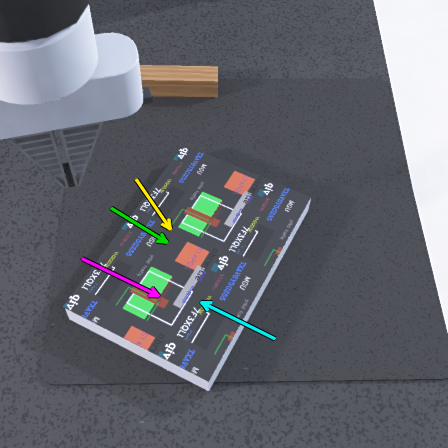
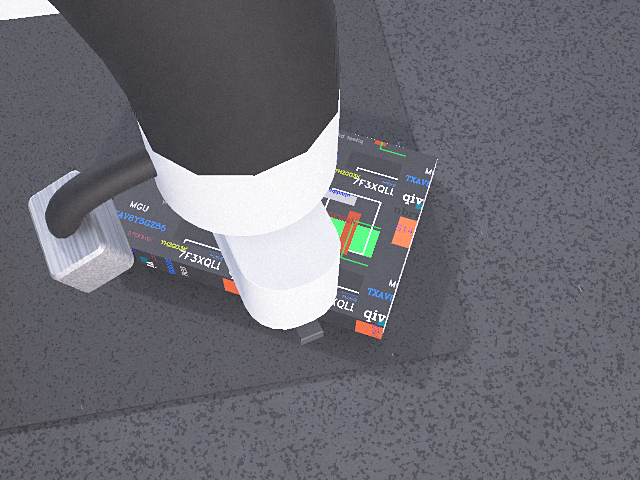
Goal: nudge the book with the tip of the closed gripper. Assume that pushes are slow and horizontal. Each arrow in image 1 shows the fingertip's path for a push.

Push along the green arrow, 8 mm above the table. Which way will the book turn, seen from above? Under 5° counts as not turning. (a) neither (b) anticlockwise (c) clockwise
a
